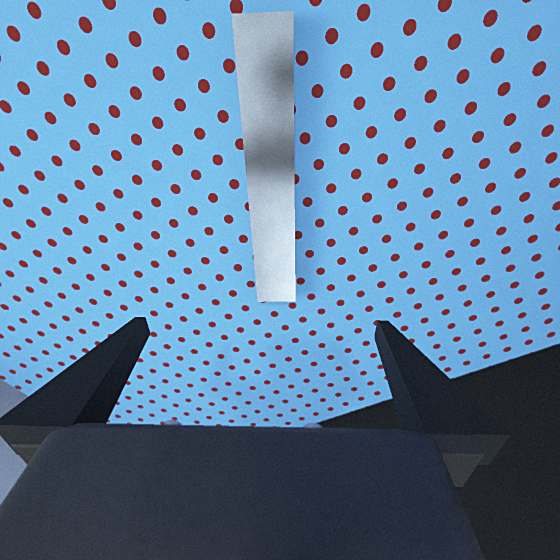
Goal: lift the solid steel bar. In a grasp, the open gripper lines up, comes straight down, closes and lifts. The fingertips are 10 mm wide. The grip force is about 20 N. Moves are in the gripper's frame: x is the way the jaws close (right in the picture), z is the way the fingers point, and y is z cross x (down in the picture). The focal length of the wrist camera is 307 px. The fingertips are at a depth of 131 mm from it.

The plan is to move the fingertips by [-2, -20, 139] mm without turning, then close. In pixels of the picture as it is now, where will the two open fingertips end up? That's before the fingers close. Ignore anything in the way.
[208, 186] and [333, 186]

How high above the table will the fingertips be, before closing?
10 mm

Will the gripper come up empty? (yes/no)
no

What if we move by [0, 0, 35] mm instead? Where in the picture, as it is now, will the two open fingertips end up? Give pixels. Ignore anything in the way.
[173, 280] and [359, 283]

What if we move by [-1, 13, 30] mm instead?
[172, 306] and [355, 308]

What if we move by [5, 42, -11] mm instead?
[171, 408] and [377, 412]

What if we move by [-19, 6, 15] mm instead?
[123, 312] and [325, 315]

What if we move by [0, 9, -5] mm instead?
[148, 349] and [375, 352]

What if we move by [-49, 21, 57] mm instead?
[112, 289] and [268, 291]

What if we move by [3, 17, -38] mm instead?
[127, 432] and [402, 438]

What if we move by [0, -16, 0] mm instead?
[138, 294] and [382, 297]
